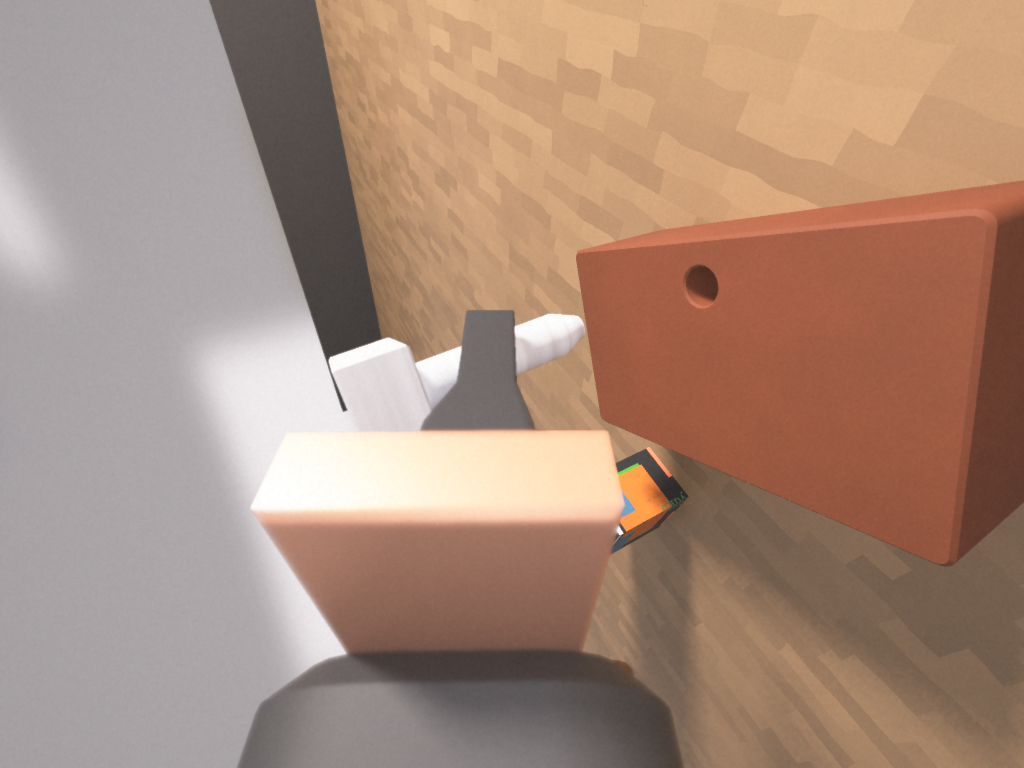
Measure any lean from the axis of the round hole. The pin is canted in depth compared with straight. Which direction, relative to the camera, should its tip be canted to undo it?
Away from the camera

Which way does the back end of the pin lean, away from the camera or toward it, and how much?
Away from the camera, 3 degrees.

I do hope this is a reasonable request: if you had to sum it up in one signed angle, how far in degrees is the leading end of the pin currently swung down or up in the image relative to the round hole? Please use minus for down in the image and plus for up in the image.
+3°

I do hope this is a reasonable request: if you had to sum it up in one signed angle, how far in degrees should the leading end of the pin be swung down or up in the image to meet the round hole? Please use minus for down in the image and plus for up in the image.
-3°
